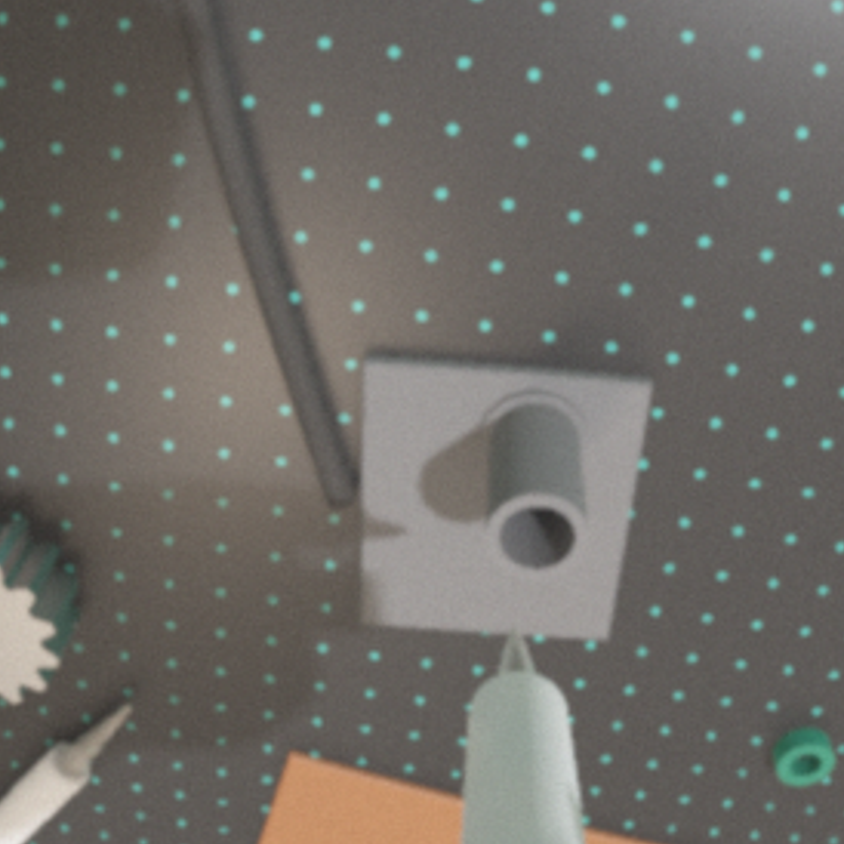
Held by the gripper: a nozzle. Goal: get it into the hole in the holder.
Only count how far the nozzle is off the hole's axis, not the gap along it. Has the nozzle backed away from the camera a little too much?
Yes
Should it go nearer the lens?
Yes
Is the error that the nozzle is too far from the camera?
Yes
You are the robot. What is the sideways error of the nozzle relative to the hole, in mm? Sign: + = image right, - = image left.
-4 mm
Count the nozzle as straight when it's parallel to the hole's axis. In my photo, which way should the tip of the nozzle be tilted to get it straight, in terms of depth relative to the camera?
Toward the camera
